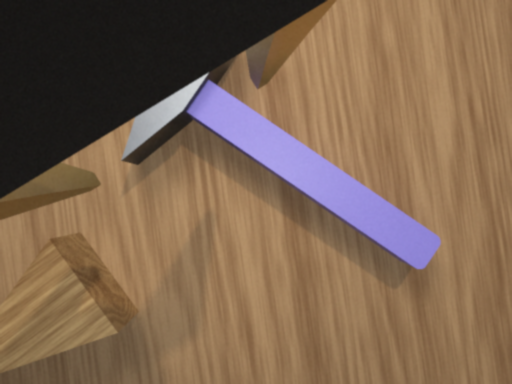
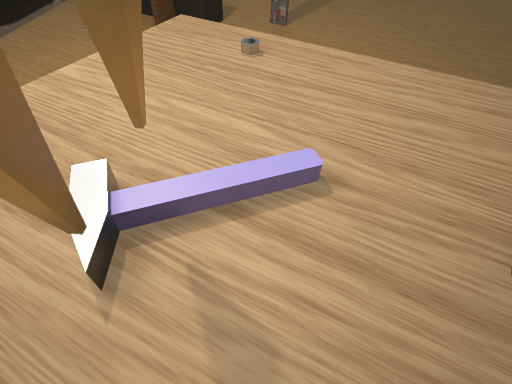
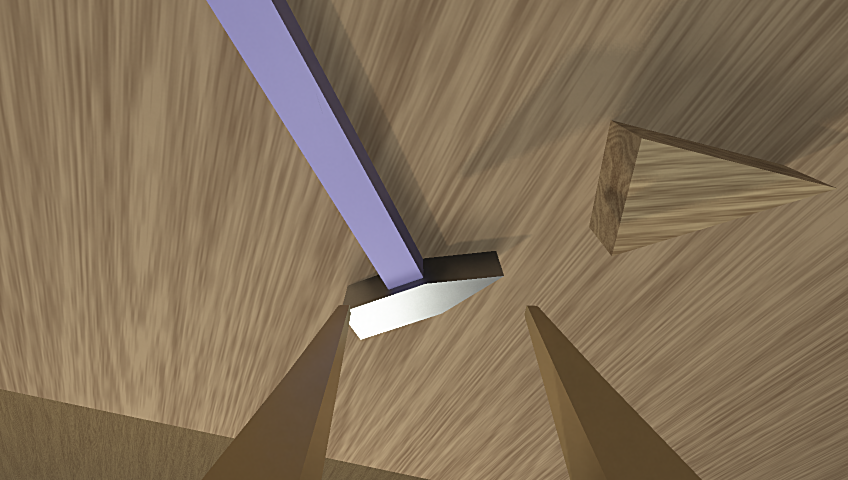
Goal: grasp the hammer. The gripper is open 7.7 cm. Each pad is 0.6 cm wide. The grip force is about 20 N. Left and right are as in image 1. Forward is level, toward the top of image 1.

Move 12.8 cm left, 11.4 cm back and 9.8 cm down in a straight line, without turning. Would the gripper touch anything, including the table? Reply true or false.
true
